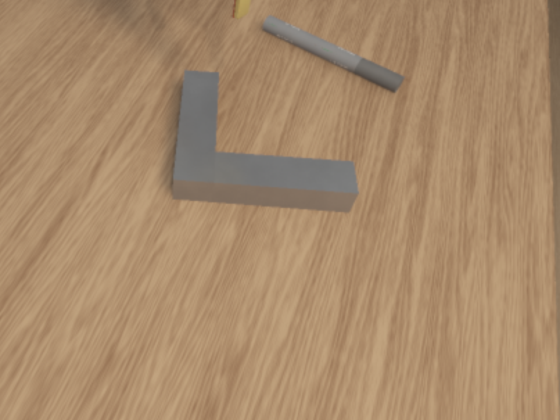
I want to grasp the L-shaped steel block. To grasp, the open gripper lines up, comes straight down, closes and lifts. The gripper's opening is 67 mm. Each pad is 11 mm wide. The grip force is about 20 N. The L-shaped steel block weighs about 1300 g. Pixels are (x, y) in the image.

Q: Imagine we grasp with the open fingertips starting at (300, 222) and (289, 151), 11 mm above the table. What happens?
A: It swings in the fingers, since they grip too far from its center of mass.
